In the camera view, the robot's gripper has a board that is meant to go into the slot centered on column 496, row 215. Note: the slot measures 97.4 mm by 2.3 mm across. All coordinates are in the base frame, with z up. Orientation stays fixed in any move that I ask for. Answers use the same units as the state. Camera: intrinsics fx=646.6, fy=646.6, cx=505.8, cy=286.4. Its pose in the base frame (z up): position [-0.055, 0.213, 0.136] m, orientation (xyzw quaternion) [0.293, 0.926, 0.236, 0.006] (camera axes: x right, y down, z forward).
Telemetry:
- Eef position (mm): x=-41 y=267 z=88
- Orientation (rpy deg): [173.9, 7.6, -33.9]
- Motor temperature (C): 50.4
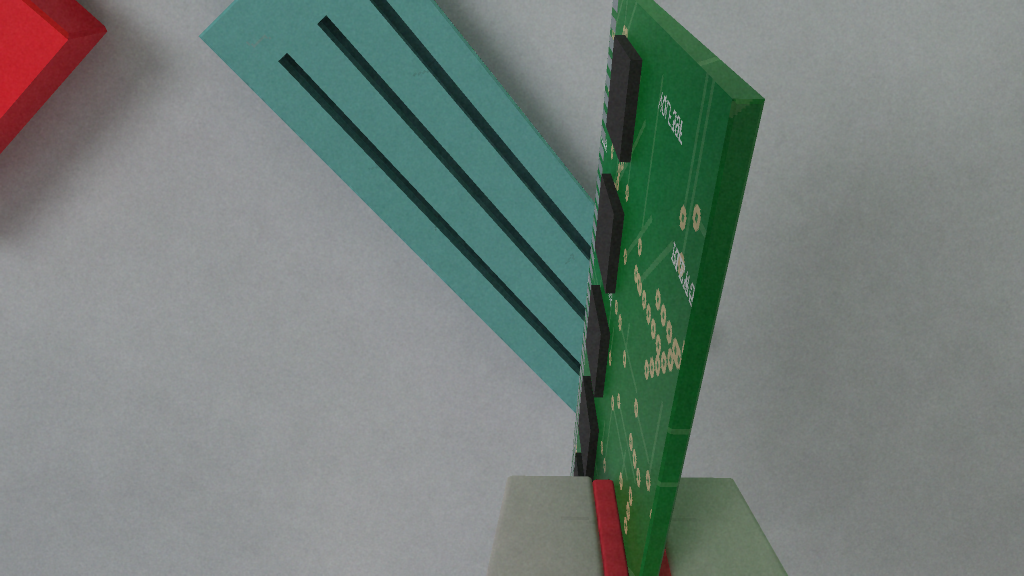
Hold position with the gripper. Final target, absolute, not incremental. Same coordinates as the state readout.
x=-41 y=267 z=88

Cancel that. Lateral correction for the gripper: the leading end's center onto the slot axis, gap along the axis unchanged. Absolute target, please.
x=-36 y=260 z=88

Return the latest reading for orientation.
[173.9, 7.6, -33.9]
